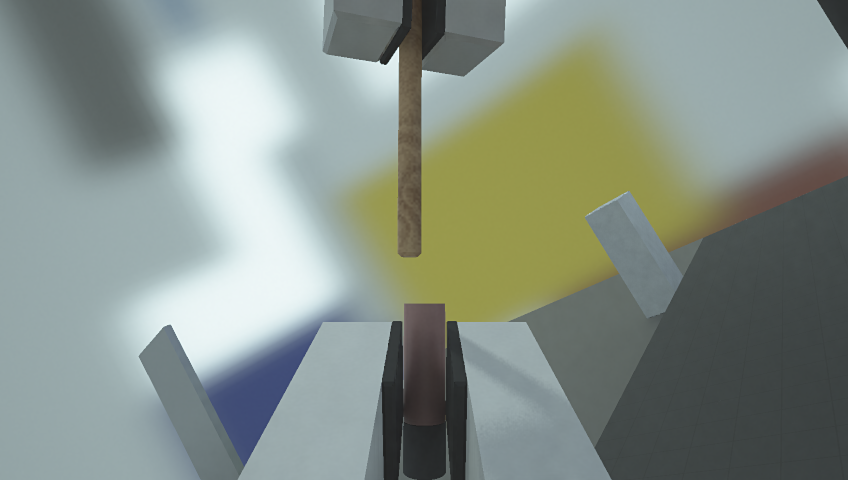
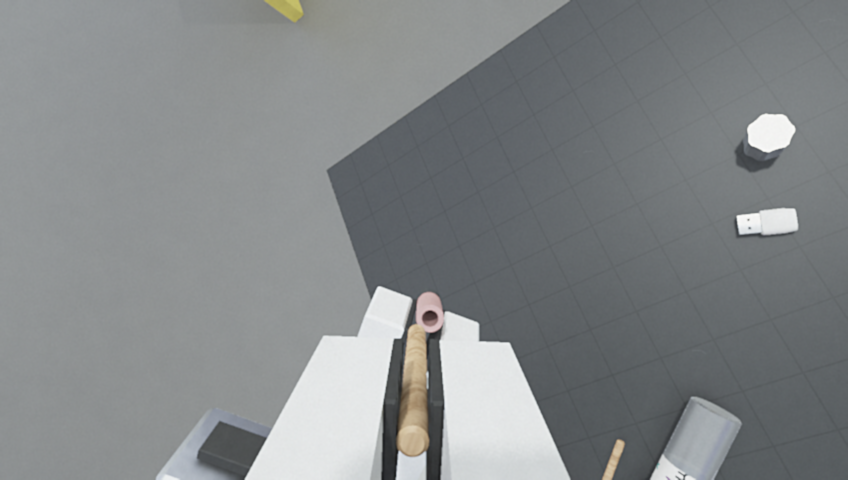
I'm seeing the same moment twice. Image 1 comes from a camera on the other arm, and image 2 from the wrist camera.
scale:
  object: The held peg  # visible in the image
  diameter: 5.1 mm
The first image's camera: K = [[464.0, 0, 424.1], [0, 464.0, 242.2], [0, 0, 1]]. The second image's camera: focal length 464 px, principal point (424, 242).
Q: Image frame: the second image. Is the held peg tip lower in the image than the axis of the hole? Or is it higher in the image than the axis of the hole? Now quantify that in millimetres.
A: Lower, 2.1 mm
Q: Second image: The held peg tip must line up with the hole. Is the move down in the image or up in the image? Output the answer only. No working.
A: Up
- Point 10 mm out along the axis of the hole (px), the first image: (424, 257)
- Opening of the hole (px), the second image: (430, 318)
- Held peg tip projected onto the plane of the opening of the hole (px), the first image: (409, 303)
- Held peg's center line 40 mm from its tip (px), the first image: (410, 76)
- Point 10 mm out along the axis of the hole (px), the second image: (430, 325)
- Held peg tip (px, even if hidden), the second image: (416, 332)
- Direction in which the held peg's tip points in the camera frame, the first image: [0.00, 0.99, -0.13]
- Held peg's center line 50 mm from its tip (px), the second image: (414, 396)
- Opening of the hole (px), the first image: (424, 303)
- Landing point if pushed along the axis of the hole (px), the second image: (417, 324)
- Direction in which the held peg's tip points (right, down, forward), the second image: [-0.01, -0.06, 1.00]
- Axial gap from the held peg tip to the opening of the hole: 9.8 mm
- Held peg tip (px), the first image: (409, 256)
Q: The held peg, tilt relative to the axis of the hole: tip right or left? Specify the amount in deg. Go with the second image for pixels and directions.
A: 0°
